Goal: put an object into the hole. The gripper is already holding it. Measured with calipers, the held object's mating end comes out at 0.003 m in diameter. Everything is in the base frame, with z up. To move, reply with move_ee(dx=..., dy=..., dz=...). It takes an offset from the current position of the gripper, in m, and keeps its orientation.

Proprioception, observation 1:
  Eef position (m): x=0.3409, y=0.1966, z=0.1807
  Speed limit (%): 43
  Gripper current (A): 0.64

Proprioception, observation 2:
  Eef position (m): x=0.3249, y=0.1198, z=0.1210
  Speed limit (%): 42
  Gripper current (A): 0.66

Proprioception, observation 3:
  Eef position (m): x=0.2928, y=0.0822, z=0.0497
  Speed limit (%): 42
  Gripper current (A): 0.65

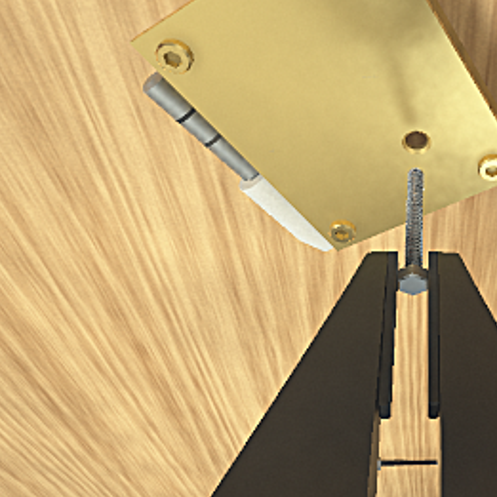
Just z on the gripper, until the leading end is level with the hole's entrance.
move_ee(dx=0.0000, dy=0.0000, dz=-0.0092)
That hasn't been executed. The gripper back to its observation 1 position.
move_ee(dx=0.0481, dy=0.1144, dz=0.1310)
